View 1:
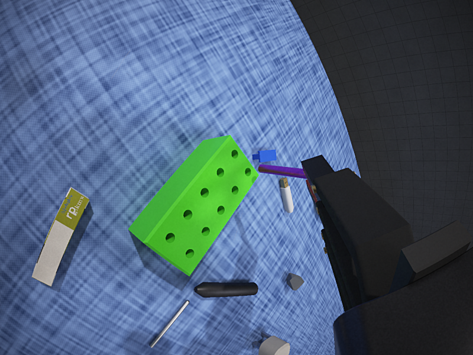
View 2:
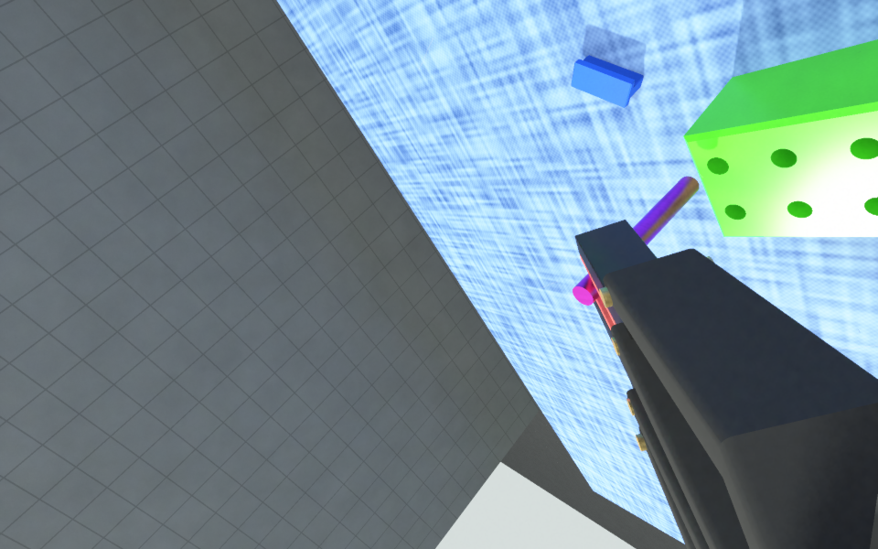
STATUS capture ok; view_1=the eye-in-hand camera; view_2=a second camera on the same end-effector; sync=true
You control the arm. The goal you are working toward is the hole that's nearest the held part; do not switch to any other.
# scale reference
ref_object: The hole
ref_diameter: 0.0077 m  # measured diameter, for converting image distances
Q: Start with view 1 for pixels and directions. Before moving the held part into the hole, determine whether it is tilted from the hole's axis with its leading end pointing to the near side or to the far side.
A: near side
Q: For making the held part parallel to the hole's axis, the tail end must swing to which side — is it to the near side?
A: yes
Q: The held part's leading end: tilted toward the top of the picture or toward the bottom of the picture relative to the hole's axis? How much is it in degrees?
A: 6 deg up
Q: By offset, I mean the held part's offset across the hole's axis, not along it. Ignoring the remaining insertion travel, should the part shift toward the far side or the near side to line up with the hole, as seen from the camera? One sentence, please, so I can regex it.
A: It should shift toward the near side.
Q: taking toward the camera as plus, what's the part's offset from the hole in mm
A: -4.1 mm
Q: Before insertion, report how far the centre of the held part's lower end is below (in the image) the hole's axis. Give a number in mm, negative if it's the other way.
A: -3.1
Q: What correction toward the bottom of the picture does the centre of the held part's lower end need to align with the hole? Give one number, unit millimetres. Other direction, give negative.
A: +3.1
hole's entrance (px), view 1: [248, 172]
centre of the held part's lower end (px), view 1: [260, 168]
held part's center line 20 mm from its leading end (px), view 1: [279, 170]
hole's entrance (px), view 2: [717, 166]
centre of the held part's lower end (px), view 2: [689, 185]
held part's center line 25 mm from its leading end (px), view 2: [654, 220]
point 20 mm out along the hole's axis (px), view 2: [692, 199]
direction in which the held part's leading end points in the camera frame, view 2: [0.70, -0.57, 0.42]
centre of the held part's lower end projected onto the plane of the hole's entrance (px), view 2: [703, 166]
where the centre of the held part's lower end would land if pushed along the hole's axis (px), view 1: [251, 168]
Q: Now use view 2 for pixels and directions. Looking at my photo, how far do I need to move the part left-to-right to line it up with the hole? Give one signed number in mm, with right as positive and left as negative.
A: +4.0 mm
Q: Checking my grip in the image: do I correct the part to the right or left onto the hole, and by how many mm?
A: Right, 4.0 mm
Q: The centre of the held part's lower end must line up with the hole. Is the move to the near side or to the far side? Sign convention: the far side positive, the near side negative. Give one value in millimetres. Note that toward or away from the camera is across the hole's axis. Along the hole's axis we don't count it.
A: -3.2
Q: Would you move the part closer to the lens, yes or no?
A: Yes
